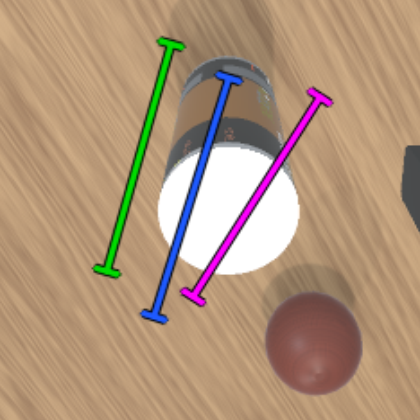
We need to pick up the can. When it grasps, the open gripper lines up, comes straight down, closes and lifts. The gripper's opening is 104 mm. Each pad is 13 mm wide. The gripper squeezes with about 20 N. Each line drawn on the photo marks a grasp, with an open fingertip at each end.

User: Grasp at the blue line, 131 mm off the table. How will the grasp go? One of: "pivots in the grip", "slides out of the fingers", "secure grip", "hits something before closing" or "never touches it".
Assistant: secure grip
